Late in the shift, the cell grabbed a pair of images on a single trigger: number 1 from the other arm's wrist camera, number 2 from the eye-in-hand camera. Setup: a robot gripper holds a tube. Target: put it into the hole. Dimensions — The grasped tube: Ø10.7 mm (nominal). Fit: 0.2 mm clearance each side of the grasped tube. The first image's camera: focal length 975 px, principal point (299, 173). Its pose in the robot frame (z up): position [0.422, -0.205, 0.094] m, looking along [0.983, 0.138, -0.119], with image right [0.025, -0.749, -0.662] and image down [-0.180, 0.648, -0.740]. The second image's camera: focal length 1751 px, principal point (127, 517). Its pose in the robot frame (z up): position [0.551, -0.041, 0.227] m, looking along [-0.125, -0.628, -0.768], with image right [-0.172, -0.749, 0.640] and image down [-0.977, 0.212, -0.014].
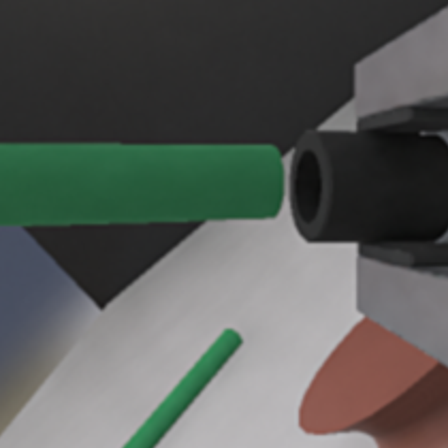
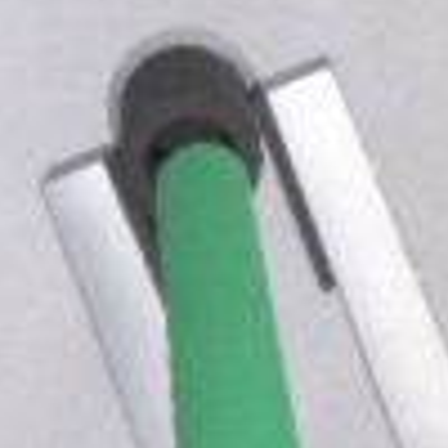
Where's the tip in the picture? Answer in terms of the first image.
(270, 182)

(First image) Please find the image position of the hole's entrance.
(307, 186)

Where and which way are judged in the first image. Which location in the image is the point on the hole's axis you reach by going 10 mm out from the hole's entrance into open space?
(243, 185)

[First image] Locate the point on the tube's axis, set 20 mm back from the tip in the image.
(135, 183)

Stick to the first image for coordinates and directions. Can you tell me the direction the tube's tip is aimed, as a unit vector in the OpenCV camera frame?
[0.91, -0.01, 0.41]

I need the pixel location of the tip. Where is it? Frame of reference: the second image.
(202, 188)

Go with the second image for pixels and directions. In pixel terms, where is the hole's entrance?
(191, 162)

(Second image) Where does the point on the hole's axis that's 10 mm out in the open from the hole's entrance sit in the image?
(195, 190)

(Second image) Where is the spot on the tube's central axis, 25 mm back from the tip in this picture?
(215, 281)

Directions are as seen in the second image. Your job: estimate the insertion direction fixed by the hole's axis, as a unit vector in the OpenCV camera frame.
[-0.01, -0.49, 0.87]

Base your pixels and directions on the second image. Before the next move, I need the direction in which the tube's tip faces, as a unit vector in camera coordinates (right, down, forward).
[-0.01, -0.54, 0.84]

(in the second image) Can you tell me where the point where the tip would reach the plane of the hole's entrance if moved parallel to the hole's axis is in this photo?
(200, 170)

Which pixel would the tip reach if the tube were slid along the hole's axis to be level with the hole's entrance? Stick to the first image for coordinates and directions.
(311, 182)

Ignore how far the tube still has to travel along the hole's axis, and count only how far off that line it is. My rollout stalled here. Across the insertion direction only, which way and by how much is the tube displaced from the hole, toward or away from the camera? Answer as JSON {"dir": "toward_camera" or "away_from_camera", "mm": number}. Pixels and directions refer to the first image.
{"dir": "toward_camera", "mm": 1.3}

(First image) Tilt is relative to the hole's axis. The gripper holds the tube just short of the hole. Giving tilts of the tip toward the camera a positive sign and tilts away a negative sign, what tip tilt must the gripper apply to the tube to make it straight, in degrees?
+3°

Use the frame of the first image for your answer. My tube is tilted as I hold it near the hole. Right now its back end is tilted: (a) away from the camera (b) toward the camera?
b
